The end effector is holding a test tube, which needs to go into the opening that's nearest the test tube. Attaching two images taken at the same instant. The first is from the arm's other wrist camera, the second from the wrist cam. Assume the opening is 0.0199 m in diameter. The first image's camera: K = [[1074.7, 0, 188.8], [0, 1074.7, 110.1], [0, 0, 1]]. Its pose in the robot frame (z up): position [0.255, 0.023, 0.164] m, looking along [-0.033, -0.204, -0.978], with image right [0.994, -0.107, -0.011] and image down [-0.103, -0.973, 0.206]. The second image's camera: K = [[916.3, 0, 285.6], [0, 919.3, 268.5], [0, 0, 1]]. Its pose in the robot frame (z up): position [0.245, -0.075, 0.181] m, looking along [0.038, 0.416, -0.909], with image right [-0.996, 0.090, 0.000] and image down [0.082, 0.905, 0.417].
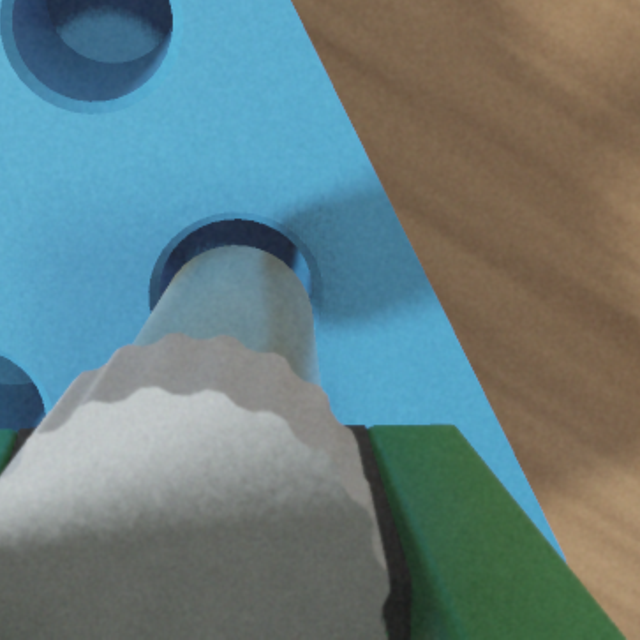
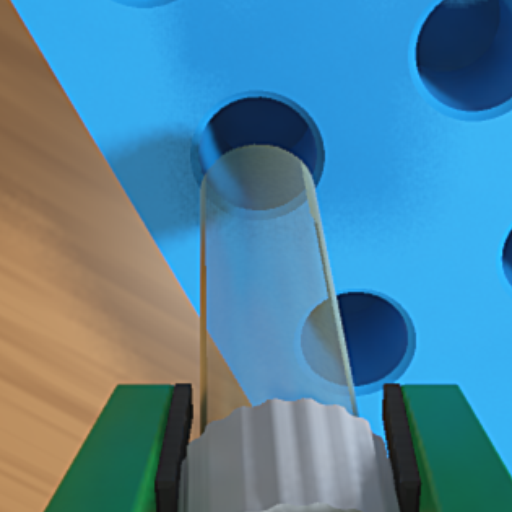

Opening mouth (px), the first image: [235, 295]
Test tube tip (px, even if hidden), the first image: [236, 319]
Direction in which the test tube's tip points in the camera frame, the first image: [0.09, -0.01, 1.00]
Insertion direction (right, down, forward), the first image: [0.01, -0.21, 0.98]
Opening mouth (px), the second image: [257, 157]
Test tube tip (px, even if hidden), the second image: [257, 192]
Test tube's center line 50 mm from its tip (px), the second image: [279, 424]
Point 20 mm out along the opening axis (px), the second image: [253, 199]
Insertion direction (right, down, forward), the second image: [0.00, -0.42, 0.91]
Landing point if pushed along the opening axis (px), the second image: [259, 167]
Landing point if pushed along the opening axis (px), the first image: [233, 282]
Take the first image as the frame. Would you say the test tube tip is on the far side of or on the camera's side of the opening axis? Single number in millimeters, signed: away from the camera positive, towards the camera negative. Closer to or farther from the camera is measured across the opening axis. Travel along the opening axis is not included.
-2
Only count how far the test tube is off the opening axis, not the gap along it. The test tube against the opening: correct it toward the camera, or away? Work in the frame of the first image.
away
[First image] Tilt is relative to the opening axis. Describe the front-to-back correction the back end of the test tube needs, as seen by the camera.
Leaning away from the camera
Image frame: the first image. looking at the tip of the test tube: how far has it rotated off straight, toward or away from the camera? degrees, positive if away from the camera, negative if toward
+11°
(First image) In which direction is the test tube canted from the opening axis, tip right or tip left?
Right
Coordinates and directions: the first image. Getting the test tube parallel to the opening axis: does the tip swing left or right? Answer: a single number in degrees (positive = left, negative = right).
4
